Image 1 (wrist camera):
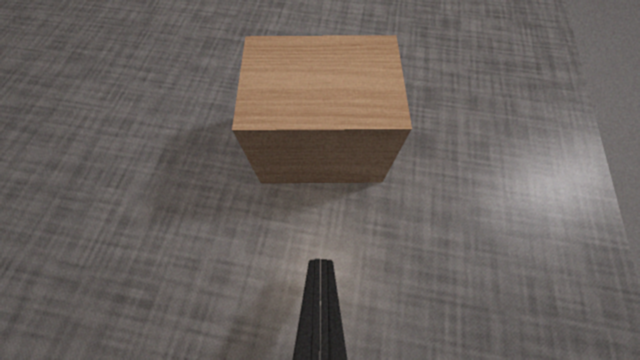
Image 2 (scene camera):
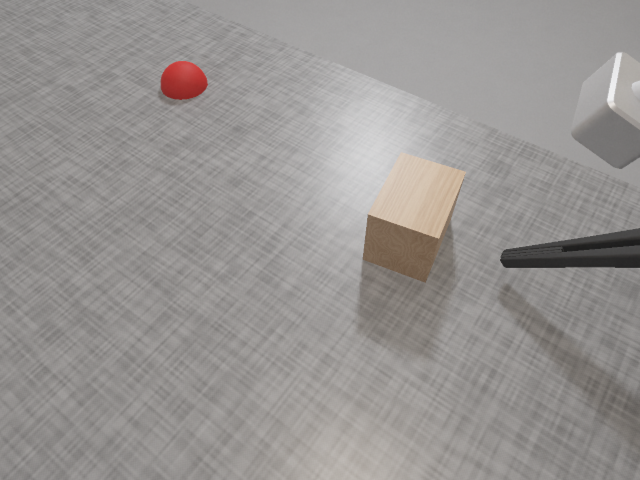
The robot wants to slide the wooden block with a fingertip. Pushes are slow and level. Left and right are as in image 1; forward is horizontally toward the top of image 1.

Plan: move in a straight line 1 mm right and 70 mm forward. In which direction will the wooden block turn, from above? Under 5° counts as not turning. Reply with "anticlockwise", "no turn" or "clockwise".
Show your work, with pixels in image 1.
The push goes from (320, 265) to (321, 123).
In image 1, it goes mostly up.
The center of mass is at (321, 117). Projected to the push's height, it's at (321, 129).
The push's line passes through the center of mass.
Pushing up, through the center of mass, slides it with almost no turn.
Answer: no turn
